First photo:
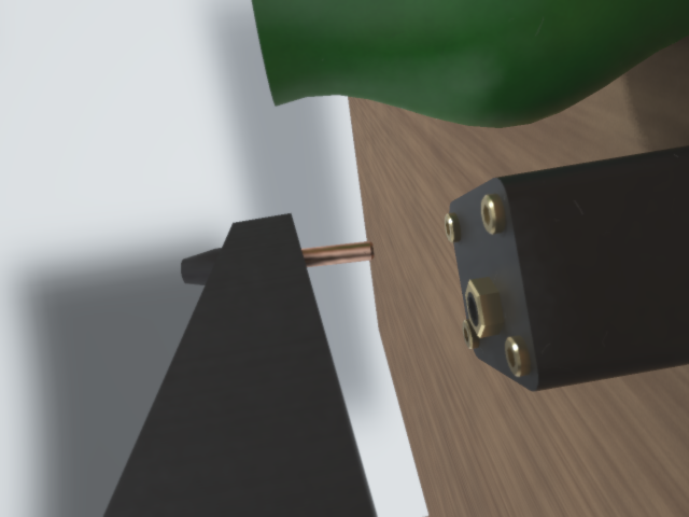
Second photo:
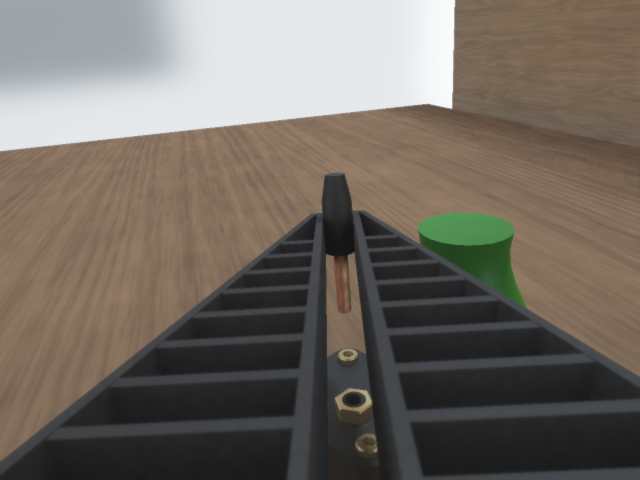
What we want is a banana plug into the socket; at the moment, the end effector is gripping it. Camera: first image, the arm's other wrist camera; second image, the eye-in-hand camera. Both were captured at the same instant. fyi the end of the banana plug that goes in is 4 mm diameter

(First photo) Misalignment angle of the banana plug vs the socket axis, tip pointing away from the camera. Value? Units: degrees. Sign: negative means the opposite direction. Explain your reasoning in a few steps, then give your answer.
If it were straight, the banana plug would be seen about 85° from end-on
It's seen about 90° from end-on
Its back end leans 90 - 85 = 5° away from the camera, so its tip points toward the camera
Answer: -5
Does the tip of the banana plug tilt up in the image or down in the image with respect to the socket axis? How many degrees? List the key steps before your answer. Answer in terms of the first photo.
Tip at [373, 250]
30 mm back along its center line: [229, 266]
If it were straight, that would be at [228, 274]
The difference has a component of 8.8 px up in the image
At about 4.85 px/mm, that's 8.8 / 4.85 = 1.8 mm
Its back end leans asin(1.8 / 30) = 3° that way, so its tip points down in the image
Answer: 3° down
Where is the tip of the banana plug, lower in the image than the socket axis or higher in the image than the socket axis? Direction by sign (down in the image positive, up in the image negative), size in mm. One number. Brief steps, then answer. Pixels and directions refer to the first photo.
Tip at [373, 250], socket at [473, 309]
Gap along the axis ≈ 14.3 mm
Pushed straight in, it lands at [442, 238]
Its miss has a component of 74.2 px up in the image
Scale that way ≈ 5.25 px/mm
Offset = 74.2 / 5.25 = 14.1 mm
Answer: -14.1
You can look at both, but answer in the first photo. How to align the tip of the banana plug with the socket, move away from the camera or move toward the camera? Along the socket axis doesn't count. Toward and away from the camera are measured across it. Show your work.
The first photo: tip at [373, 250], socket at [473, 309]
The second photo: tip at [344, 311], socket at [353, 399]
Let g be the gap along the axis, d the offset away from the first photo's camera, and s the offset downward in the first photo
s ≈ -14.1 mm
In the first photo it looks 17.2 mm out along the axis: 0.97 g + 0.23 d + 0.02 s = 17.2
In the second photo it looks -1.2 mm across the axis (right is positive): -0.73 d - 0.69 s = -1.2
Solving: g = 14.5 mm, d = 15.0 mm
Answer: Toward
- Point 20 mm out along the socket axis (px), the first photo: [361, 328]
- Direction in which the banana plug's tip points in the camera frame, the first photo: [0.99, -0.11, -0.05]
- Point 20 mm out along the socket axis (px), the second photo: [350, 333]
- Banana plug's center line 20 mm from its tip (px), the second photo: [339, 244]
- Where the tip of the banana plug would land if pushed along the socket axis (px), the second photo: [347, 353]
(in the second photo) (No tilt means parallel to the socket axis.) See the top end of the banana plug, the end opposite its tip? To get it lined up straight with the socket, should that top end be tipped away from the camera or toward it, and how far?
Toward the camera, 5 degrees.
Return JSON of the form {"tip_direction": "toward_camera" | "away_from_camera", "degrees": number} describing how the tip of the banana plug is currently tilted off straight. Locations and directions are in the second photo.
{"tip_direction": "toward_camera", "degrees": 5}
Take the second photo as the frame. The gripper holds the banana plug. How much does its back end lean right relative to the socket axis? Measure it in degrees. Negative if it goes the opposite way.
-1
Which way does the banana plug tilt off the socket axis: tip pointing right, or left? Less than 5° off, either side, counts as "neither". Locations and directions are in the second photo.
neither
